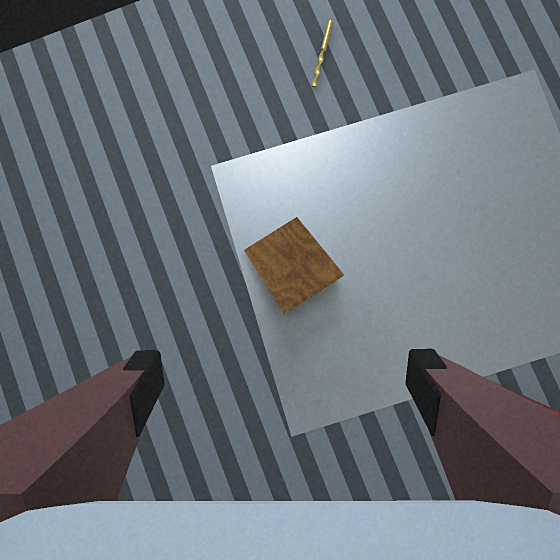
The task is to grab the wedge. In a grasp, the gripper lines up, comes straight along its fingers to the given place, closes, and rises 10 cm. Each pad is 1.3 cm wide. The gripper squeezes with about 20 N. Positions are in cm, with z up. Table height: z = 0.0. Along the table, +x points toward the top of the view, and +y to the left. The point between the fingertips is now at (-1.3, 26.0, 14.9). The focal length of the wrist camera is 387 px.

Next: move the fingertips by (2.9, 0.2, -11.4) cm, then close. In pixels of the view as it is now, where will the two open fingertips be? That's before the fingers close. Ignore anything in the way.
(214, 302) and (348, 301)

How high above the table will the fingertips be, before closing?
3.5 cm

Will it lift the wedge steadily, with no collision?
No

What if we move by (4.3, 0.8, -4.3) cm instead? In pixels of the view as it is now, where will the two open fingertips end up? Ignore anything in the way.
(177, 269) and (361, 268)

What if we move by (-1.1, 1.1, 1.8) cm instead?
(111, 410) and (392, 409)
